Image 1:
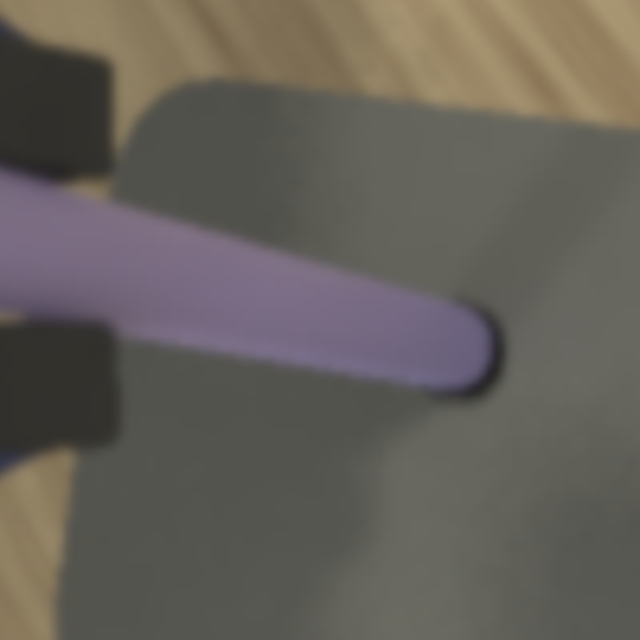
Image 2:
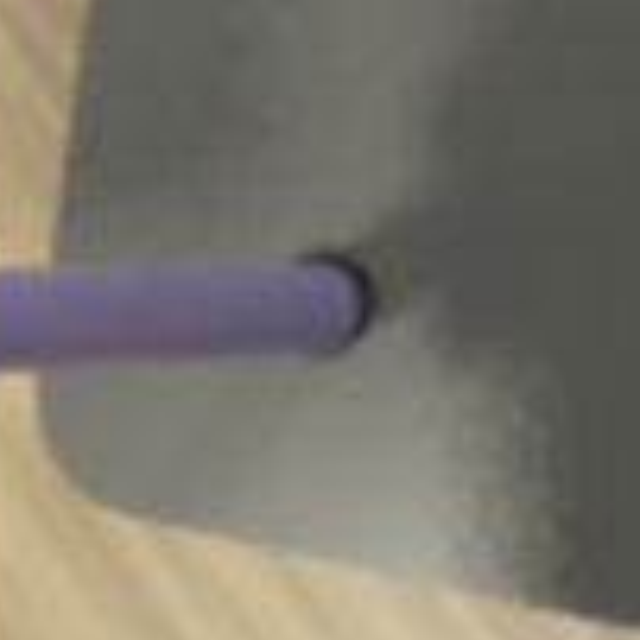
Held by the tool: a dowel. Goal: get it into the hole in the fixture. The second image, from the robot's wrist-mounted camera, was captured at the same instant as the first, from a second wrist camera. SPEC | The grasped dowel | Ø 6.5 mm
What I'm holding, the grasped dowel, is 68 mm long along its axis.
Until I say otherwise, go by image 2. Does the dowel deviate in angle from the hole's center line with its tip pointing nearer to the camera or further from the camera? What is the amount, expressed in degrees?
nearer, 9.6°
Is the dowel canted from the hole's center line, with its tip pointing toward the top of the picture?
yes
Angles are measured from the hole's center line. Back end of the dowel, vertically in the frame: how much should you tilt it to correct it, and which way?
6.0°, up
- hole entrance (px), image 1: (459, 353)
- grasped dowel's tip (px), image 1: (451, 346)
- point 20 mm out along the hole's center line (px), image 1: (312, 354)
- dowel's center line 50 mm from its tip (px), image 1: (120, 270)
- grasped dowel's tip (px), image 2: (322, 308)
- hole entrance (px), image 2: (323, 302)
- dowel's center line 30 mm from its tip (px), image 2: (39, 319)
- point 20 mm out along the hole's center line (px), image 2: (193, 283)
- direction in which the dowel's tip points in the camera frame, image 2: [0.63, -0.06, 0.77]
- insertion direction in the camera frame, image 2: [0.48, 0.02, 0.88]
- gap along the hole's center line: 0.8 mm
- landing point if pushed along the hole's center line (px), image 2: (327, 309)
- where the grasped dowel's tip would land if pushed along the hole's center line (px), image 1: (456, 346)
